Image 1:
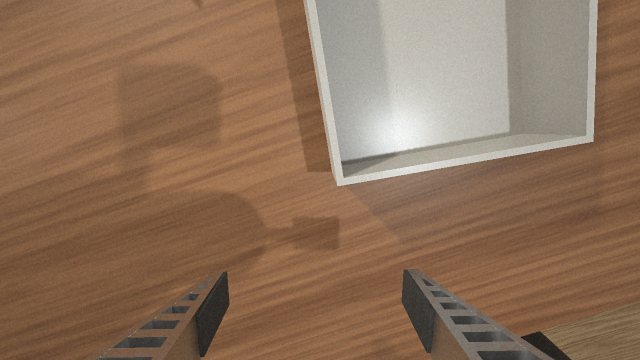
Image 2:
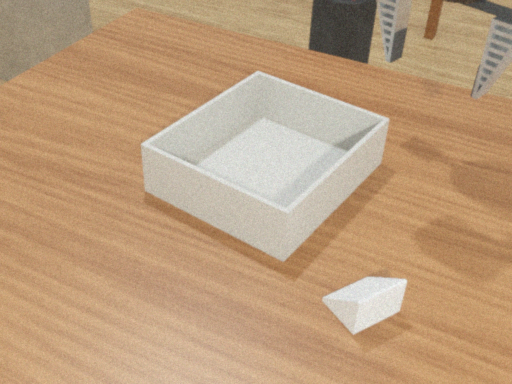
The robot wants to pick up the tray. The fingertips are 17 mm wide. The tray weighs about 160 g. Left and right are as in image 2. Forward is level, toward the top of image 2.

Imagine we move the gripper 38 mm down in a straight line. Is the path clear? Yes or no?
Yes
